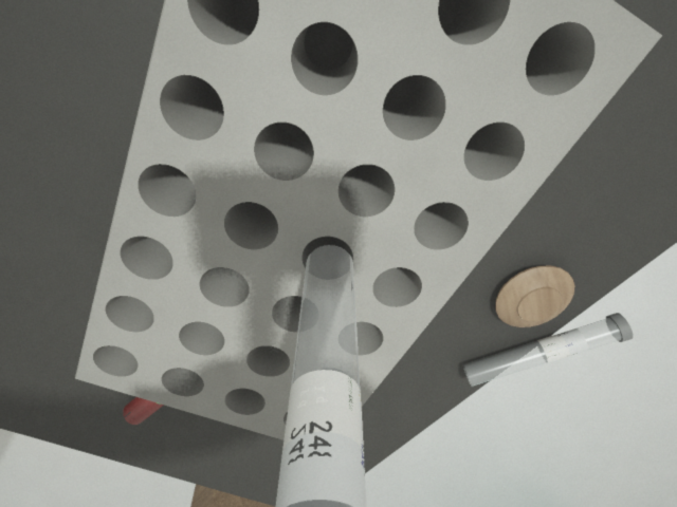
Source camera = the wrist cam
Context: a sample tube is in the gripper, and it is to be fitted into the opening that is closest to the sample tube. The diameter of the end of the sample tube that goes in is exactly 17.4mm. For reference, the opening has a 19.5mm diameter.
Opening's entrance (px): (327,258)
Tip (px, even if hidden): (329,264)
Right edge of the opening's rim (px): (353,259)
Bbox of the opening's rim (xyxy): [301, 236, 353, 279]
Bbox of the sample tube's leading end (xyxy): [308, 245, 350, 281]
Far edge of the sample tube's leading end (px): (329,281)
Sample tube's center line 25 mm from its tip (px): (328,306)
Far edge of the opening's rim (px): (326,279)
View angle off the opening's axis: 32°
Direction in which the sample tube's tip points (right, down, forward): [0.00, -0.52, 0.85]
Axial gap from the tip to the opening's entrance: 2.9 mm
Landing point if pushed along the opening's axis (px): (330,259)
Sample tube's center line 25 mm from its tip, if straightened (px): (328,306)
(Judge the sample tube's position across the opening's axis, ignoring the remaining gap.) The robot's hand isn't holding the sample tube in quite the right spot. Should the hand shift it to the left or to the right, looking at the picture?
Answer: It should shift it to the left.
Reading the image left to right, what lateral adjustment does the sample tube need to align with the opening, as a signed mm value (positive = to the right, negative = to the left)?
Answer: -0.9 mm
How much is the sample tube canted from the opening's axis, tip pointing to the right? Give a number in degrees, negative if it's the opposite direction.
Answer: 0
